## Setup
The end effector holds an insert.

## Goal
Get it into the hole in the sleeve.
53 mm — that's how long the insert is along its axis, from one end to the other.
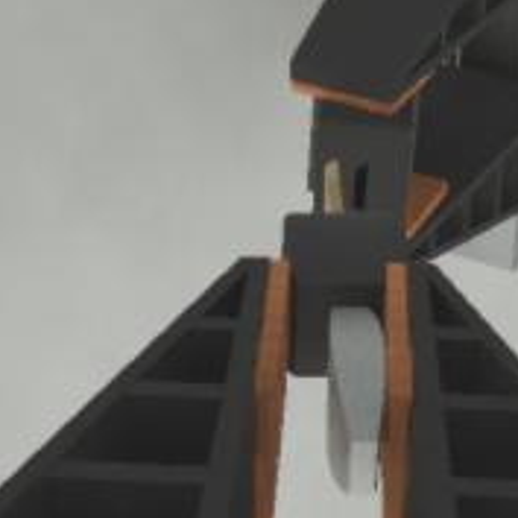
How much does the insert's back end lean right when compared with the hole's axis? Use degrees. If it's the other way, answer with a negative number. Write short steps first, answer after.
Tip at (330, 185)
50 mm back along its center line: (360, 448)
If it were straight, that would be at (302, 448)
The difference has a component of 58.0 px right
At about 12.18 px/mm, that's 58.0 / 12.18 = 4.8 mm
Its back end leans asin(4.8 / 50) = 6° that way, so its tip points left
Final answer: 6
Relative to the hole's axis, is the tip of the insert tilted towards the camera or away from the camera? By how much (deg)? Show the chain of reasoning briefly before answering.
If it were straight, the insert would be seen about 26° from end-on
It's seen about 26° from end-on
Its back end leans 26 - 26 = 0°
Final answer: 0°
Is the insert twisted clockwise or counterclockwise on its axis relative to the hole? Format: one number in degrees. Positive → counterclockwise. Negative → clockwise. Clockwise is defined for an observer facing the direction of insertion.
2
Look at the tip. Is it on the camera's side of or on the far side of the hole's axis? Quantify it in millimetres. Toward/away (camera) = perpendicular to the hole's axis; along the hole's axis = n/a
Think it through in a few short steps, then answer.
Tip at (330, 185), hole at (360, 188)
Gap along the axis ≈ 11.7 mm
Pushed straight in, it lands at (334, 145)
Its miss has a component of 41.6 px towards the camera
Scale that way ≈ 7.14 px/mm
Offset = 41.6 / 7.14 = 5.8 mm
Final answer: 5.8 mm to the camera's side
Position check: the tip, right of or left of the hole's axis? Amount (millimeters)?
3.7 mm left
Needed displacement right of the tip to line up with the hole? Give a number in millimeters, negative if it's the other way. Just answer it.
3.7
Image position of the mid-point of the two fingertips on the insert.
(335, 326)
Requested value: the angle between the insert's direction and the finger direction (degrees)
4
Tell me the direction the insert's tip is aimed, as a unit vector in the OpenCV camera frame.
[-0.04, -0.41, 0.91]
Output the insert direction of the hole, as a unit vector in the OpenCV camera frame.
[0.05, -0.41, 0.91]
